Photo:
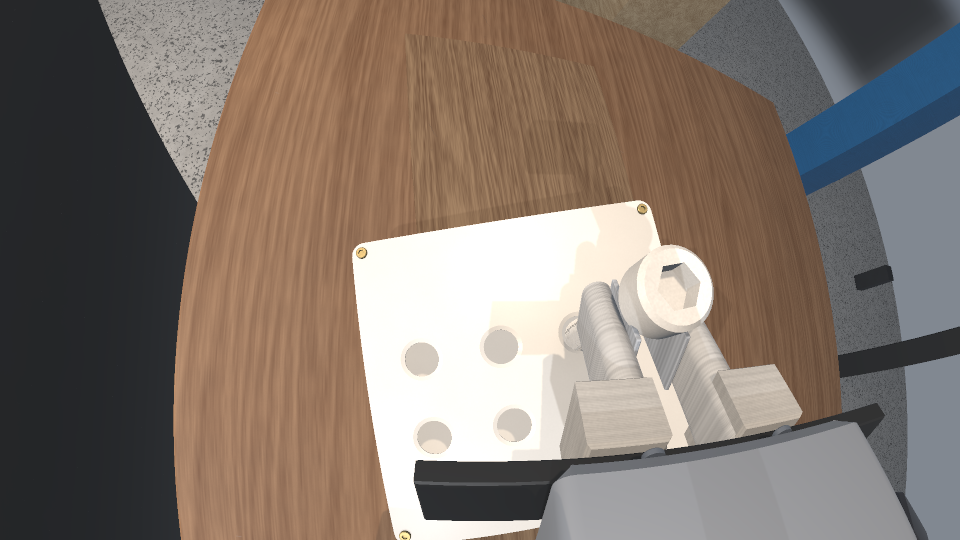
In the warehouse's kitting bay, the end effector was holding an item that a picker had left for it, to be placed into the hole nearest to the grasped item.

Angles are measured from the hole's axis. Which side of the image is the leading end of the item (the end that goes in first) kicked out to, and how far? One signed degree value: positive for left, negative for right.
3°

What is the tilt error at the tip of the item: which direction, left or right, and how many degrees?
Left, 3°

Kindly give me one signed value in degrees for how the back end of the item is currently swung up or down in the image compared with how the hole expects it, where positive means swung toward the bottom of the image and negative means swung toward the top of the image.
-3°

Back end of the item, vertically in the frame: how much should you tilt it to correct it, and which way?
3°, down

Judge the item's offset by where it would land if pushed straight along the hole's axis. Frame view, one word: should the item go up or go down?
up

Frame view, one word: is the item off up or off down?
down
